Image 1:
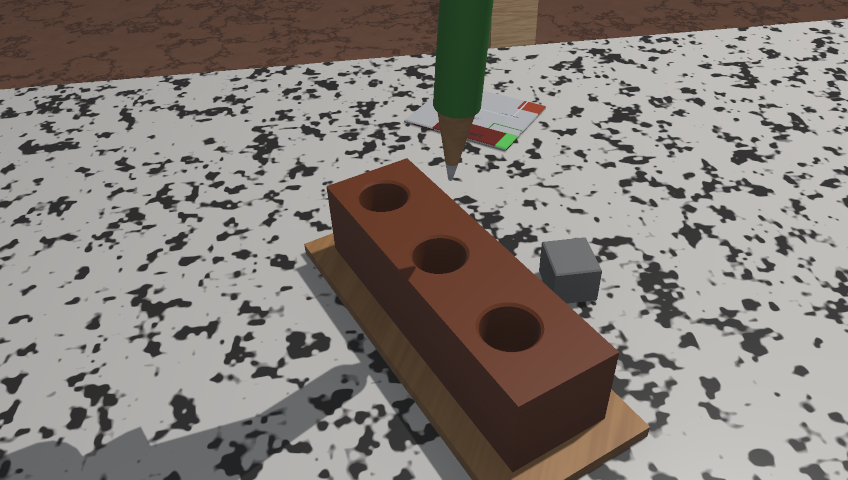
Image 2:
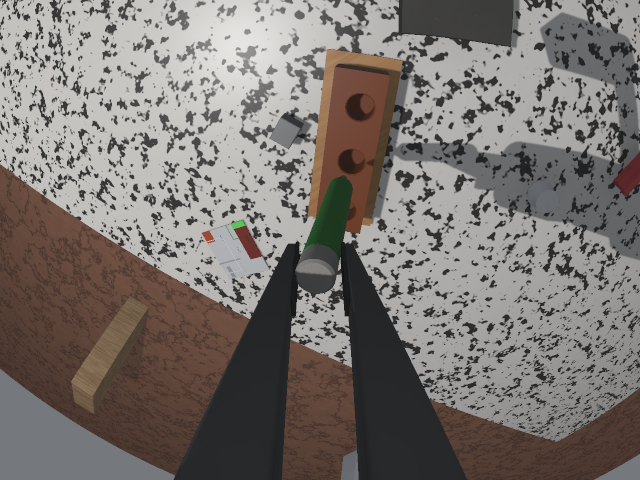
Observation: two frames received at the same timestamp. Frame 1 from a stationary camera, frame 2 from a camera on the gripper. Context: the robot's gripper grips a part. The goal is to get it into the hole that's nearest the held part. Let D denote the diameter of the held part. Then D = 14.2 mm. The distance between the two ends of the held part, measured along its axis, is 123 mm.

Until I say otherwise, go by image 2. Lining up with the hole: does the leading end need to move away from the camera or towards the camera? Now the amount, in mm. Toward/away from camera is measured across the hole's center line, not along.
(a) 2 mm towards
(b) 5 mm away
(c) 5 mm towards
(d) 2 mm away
d
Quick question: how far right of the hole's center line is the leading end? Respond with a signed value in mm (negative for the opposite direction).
-4
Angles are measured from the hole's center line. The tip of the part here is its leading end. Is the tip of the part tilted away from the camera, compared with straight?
Yes
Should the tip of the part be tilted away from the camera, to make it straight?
No
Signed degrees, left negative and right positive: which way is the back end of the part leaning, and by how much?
-2°
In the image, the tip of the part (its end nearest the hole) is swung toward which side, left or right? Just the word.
right
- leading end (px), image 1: [450, 179]
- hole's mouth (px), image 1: [439, 253]
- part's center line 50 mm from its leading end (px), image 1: [463, 36]
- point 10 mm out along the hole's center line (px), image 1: [438, 231]
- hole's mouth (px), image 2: [351, 162]
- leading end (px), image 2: [344, 175]
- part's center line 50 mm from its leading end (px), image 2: [336, 202]
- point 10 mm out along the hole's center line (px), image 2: [351, 167]
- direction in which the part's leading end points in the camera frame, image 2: [0.14, -0.45, 0.88]
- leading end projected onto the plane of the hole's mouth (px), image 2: [347, 159]
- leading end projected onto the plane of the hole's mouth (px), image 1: [450, 252]
